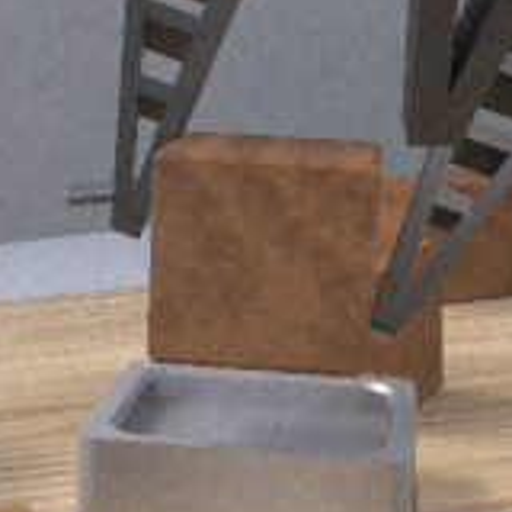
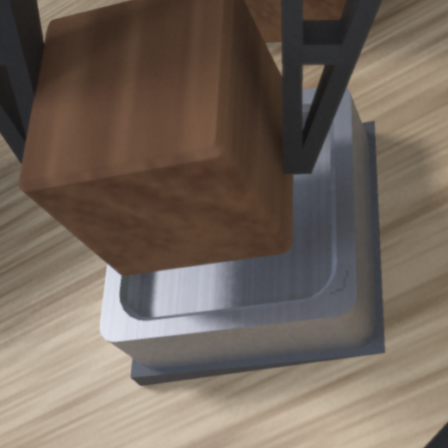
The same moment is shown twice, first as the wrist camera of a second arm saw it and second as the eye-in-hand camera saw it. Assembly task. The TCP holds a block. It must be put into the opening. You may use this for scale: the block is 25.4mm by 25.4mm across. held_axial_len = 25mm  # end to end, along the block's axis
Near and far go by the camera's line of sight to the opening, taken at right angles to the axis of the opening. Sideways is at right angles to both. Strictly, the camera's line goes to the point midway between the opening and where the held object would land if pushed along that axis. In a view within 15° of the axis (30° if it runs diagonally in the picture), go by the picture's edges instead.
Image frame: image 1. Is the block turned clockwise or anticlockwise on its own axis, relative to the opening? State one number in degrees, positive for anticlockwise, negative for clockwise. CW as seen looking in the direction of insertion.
0

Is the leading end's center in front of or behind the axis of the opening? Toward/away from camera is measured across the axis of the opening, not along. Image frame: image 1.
In front

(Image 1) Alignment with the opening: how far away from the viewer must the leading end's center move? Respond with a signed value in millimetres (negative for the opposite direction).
0.7
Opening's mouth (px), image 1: (259, 405)
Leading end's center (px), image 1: (263, 347)
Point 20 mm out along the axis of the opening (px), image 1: (267, 244)
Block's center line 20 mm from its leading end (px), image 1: (272, 184)
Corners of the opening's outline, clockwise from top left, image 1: (153, 366), (388, 383), (384, 451), (109, 430)
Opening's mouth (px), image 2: (227, 208)
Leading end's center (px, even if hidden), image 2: (208, 186)
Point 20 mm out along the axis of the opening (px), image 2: (168, 132)
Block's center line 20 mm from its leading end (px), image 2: (143, 101)
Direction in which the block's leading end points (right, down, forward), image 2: [0.31, 0.42, 0.85]
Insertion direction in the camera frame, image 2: [0.31, 0.42, 0.85]
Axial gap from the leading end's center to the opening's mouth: 7.4 mm
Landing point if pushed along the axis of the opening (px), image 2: (228, 212)
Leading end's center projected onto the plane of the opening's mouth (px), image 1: (260, 406)
